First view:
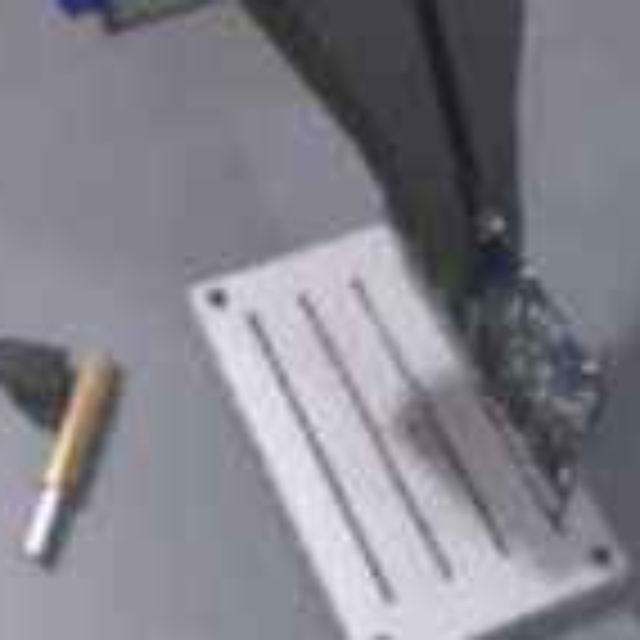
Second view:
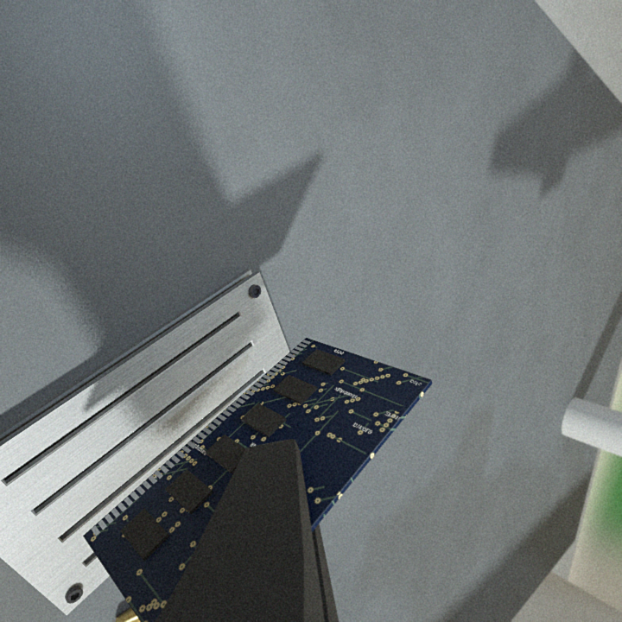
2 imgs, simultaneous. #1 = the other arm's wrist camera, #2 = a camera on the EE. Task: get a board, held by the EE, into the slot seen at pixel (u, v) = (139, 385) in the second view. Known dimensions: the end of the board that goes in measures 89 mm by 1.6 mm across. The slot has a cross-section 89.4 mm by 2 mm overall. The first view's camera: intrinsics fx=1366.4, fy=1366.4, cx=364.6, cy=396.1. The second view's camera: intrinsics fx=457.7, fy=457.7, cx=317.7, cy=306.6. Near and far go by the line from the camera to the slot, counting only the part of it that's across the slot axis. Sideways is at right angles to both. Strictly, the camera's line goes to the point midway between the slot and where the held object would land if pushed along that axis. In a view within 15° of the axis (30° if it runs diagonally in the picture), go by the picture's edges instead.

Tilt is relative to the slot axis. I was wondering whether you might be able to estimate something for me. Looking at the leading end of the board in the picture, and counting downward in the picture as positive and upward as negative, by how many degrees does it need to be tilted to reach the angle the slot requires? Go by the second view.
-2°
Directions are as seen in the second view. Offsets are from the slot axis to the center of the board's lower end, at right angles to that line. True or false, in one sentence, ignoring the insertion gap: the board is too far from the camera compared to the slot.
True, it is too far from the camera.
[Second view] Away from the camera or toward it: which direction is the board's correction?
Toward the camera.
